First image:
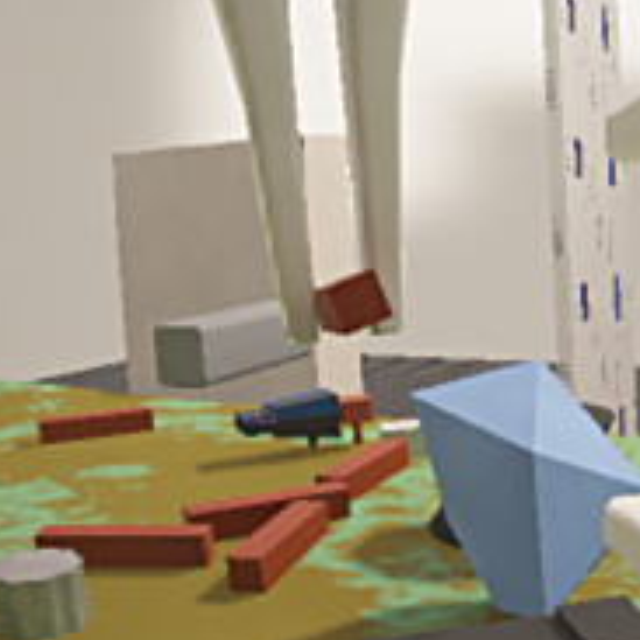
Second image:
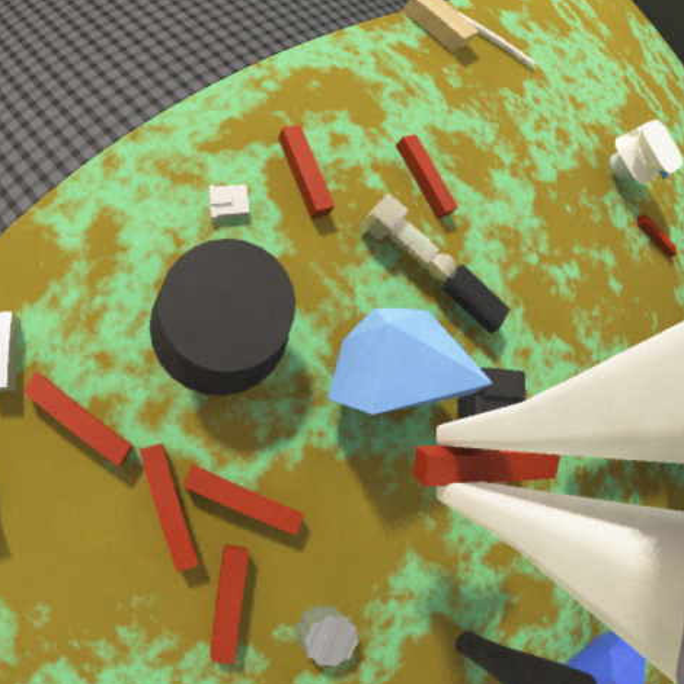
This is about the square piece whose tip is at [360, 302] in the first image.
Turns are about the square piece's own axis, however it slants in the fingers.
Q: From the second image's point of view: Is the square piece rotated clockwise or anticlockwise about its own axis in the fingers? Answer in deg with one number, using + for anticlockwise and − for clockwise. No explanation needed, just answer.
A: -17
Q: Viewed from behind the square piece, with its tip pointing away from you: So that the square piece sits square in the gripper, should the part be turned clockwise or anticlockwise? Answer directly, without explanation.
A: anticlockwise
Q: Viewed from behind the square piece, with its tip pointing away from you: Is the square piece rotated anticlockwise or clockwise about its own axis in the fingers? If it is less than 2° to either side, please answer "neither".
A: clockwise
